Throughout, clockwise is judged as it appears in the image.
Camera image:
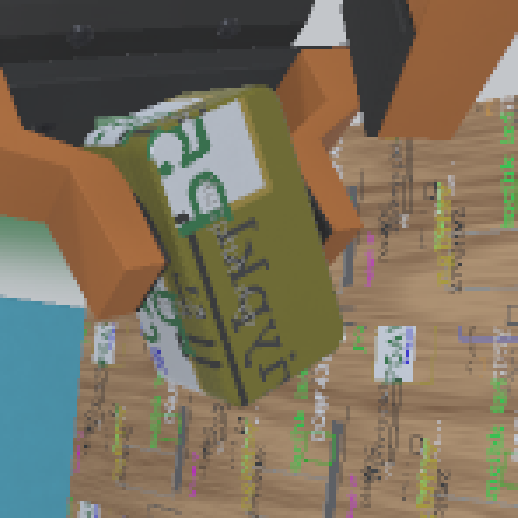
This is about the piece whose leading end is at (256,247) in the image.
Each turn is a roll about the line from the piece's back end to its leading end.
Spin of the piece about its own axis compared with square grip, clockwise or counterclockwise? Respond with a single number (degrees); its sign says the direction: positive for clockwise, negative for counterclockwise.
-15
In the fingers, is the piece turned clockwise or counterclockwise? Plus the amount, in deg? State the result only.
15° counterclockwise
